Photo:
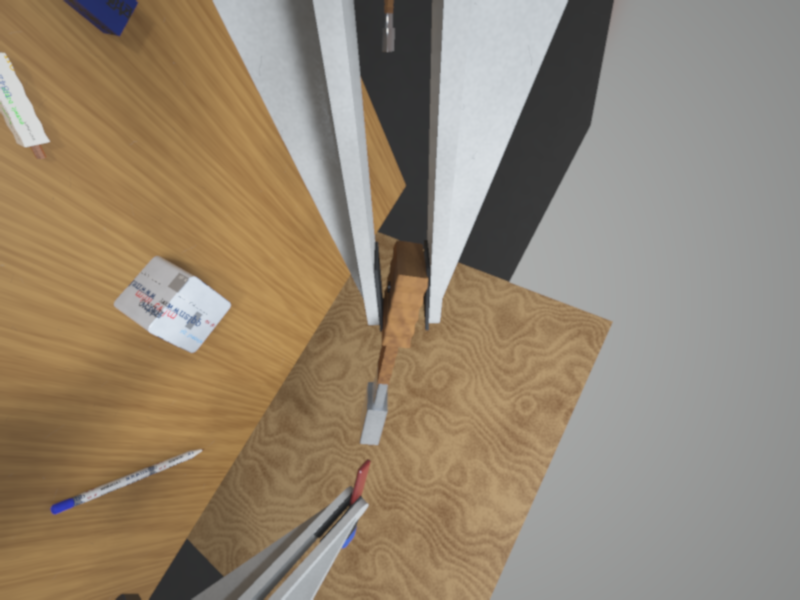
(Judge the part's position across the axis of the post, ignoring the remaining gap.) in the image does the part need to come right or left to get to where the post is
right
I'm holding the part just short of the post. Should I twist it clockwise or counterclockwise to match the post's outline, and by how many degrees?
Clockwise, 37 degrees.
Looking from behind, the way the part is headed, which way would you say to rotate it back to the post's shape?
Clockwise.
